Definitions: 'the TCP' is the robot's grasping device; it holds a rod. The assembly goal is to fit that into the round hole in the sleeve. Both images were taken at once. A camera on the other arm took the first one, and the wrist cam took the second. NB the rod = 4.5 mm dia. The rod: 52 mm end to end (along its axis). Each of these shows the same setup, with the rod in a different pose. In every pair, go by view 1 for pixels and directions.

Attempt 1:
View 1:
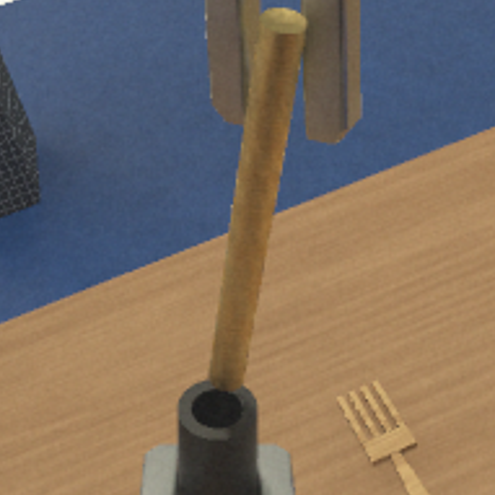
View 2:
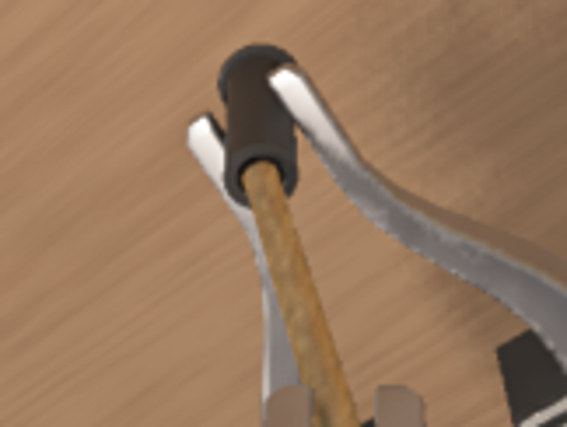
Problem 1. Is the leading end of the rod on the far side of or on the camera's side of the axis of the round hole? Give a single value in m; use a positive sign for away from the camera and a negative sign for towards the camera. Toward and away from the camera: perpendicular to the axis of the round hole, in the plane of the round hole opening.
0.0018

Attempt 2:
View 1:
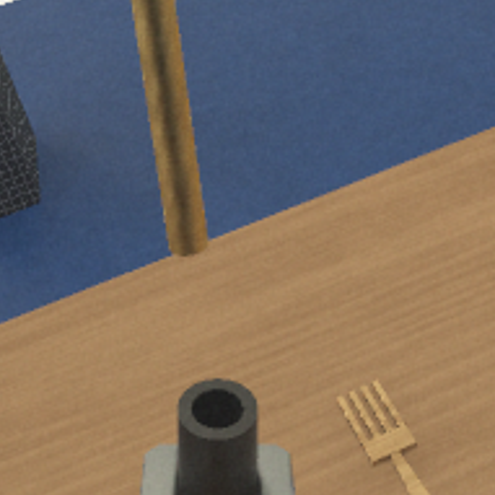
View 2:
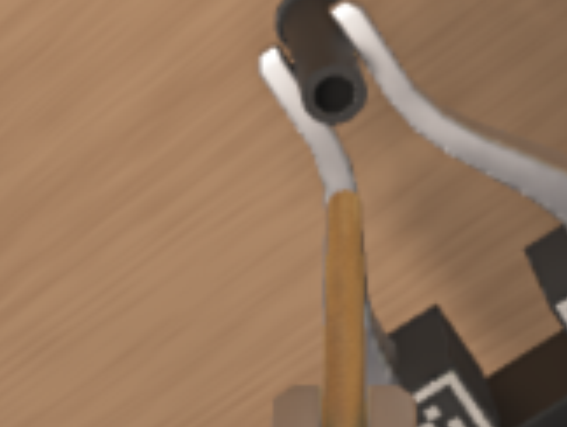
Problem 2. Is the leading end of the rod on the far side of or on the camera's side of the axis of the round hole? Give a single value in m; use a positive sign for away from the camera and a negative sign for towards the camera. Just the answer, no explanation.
-0.0012

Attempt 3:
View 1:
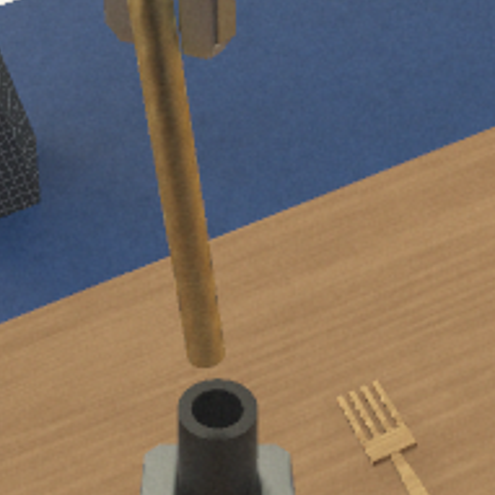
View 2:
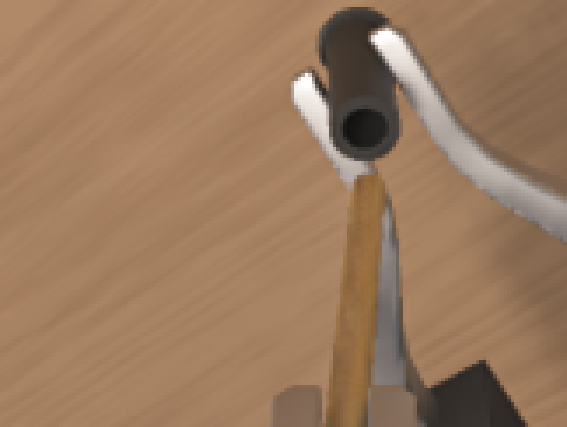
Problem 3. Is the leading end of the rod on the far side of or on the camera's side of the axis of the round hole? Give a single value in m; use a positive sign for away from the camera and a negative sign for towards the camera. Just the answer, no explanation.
-0.0024

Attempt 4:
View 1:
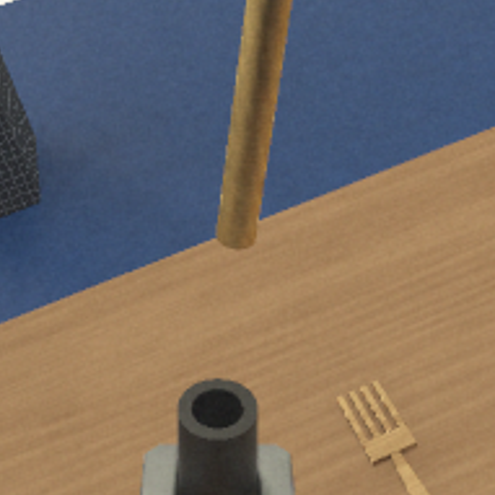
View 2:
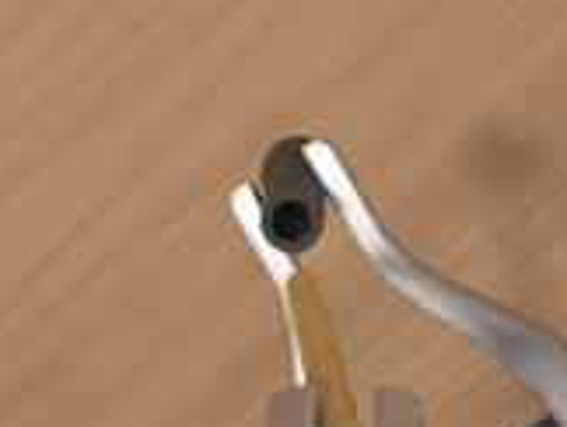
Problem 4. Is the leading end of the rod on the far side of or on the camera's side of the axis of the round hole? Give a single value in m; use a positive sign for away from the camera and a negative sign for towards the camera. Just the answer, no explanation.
-0.0016
